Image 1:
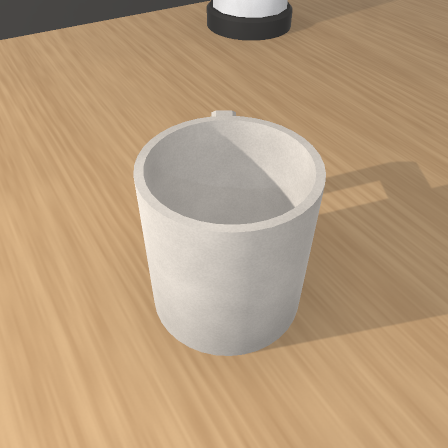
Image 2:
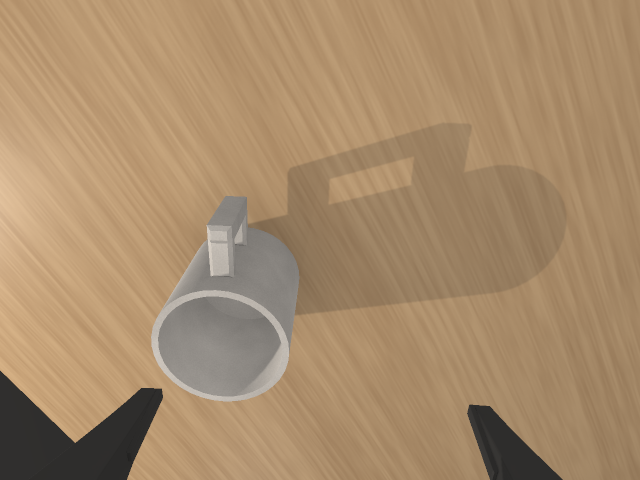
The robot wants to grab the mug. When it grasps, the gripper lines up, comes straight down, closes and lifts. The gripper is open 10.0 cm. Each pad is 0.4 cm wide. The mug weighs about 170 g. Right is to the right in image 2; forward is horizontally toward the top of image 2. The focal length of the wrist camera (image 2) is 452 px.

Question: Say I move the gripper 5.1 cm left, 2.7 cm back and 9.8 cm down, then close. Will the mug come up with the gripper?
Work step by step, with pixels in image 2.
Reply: Open fingertips: [139, 299] and [320, 308]
Their height above the table: 4.9 cm
Way in: clear.
The fingers overlap it by 2.6 cm from their tips.
Width at the pads: 6.6 cm
Once gripped, the pads press on it about 20° from head-on.
Weight: about 170 g
Center of mass: [236, 293], 0.5 cm horizontally from the middle of where it's gripped
The pads can hold that.
Answer: Yes

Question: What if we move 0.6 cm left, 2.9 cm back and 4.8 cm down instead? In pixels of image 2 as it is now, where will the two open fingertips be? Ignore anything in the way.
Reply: [196, 363] and [417, 374]

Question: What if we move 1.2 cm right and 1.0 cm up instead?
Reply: [189, 417] and [516, 434]

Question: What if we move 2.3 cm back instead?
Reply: [172, 442] and [458, 457]

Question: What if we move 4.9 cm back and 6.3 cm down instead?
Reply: [220, 375] and [420, 385]
